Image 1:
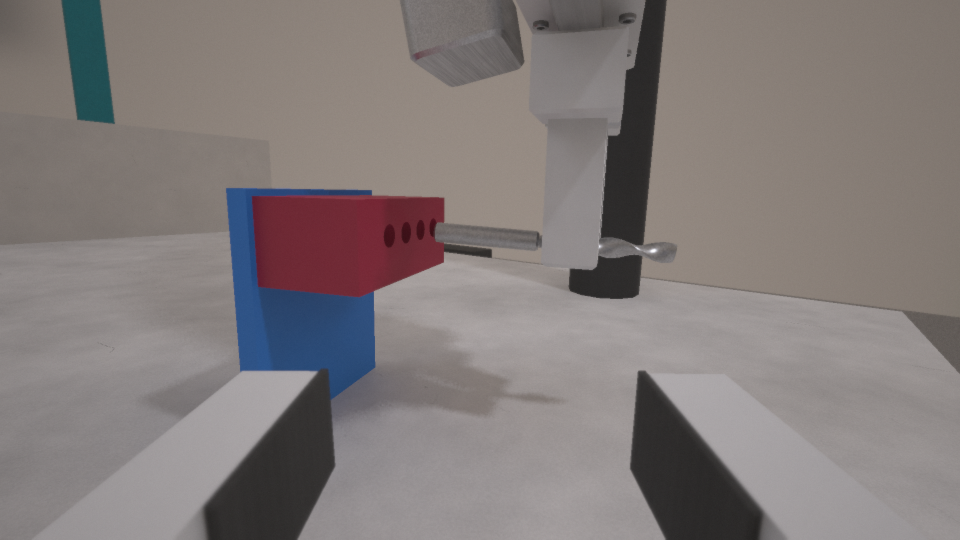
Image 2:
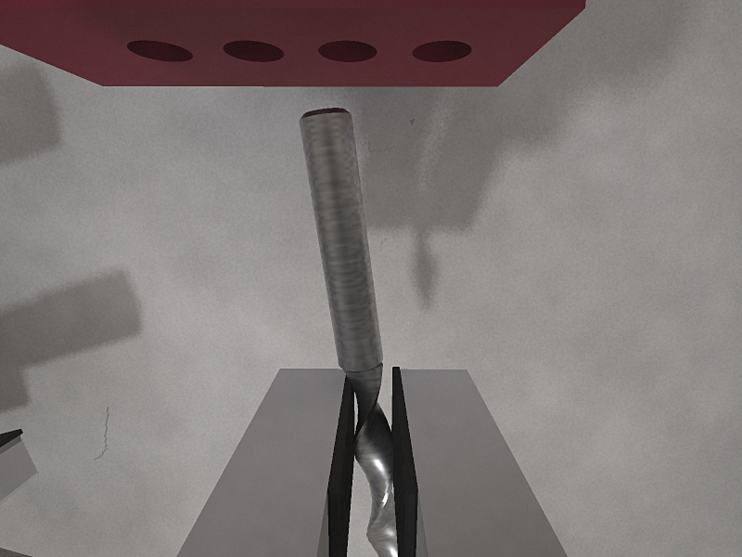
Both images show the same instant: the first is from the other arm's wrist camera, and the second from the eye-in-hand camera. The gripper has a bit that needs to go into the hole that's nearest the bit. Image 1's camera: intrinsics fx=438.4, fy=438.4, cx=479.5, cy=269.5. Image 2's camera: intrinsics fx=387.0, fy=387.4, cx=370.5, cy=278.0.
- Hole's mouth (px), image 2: (347, 52)

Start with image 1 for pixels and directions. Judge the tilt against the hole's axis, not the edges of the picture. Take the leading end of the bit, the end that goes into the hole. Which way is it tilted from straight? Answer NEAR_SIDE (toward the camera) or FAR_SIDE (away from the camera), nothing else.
NEAR_SIDE

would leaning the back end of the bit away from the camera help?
no
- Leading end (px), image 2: (324, 112)
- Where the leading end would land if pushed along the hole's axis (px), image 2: (323, 52)
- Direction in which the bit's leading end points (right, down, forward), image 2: [-0.13, -0.96, -0.25]
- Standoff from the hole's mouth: 8 mm
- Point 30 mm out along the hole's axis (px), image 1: (493, 233)
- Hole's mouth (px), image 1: (420, 230)
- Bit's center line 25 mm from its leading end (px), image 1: (500, 237)
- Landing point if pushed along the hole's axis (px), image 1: (417, 231)
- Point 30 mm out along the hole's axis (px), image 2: (349, 267)
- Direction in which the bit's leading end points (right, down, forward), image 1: [-0.98, -0.10, 0.14]
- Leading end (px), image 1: (435, 232)

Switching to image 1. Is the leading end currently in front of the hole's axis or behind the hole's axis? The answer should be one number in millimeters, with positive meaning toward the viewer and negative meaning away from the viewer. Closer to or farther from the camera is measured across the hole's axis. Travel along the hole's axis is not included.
3

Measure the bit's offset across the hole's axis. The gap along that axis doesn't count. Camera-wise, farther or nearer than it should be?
Nearer

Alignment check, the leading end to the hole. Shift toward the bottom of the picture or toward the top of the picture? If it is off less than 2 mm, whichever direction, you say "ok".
ok
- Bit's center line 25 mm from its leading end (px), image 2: (349, 281)
